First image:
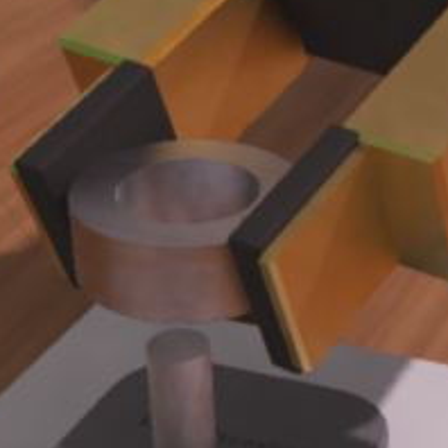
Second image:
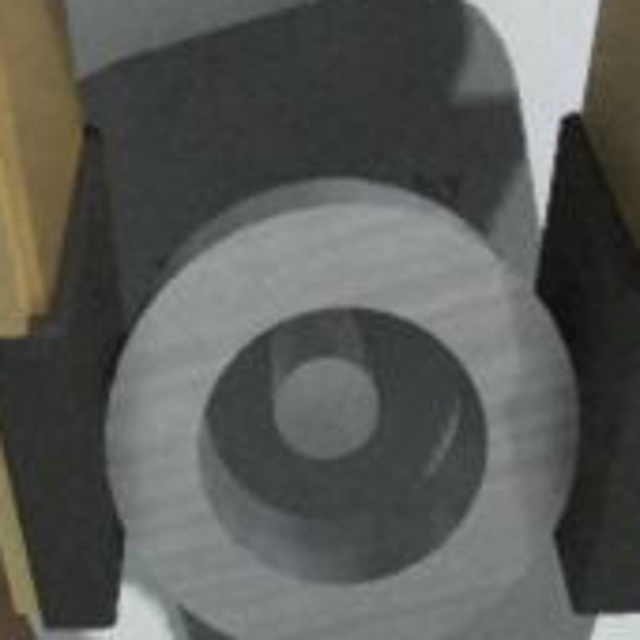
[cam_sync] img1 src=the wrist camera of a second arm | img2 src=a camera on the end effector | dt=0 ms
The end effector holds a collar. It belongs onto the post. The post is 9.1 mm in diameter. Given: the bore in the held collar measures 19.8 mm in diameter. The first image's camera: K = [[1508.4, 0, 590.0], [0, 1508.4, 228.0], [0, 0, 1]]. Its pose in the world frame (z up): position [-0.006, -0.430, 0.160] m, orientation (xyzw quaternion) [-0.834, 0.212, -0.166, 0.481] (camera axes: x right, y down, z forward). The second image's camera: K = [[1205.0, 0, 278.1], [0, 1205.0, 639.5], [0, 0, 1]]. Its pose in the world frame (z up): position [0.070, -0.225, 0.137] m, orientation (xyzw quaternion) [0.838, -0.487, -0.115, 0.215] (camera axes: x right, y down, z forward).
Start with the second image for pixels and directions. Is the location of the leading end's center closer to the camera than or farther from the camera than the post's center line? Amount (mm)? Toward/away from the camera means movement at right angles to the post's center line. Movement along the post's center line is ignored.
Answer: 4.3 mm closer
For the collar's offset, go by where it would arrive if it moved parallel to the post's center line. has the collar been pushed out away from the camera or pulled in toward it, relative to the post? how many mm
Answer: pulled in toward the camera, 4.3 mm
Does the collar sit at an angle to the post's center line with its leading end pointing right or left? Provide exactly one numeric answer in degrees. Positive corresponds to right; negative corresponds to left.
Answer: 0
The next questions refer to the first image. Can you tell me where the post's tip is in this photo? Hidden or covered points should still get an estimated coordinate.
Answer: (178, 345)
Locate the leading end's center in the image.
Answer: (193, 264)
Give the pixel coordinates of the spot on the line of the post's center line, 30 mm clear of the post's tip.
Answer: (165, 160)
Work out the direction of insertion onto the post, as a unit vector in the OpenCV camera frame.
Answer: [-0.07, 0.87, 0.48]
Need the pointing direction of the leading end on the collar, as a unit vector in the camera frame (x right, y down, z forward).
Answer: [-0.07, 0.87, 0.48]
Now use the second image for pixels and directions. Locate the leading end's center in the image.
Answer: (332, 400)
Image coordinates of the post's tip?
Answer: (326, 409)
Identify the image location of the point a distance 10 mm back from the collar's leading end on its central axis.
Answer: (340, 443)
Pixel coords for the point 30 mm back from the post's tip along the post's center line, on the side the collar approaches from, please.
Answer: (349, 549)
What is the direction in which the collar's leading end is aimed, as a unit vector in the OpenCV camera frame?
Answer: [-0.02, -0.47, 0.88]
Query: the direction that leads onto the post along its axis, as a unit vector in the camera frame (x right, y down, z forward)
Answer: [-0.02, -0.47, 0.88]
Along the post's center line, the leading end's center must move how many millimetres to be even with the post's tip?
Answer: 11.6 mm
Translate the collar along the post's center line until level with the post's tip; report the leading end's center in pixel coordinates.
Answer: (325, 360)
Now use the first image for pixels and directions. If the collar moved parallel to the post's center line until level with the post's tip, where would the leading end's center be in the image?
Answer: (197, 331)
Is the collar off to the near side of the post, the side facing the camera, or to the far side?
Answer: far
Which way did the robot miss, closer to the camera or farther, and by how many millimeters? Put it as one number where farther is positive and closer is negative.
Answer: +3.2 mm
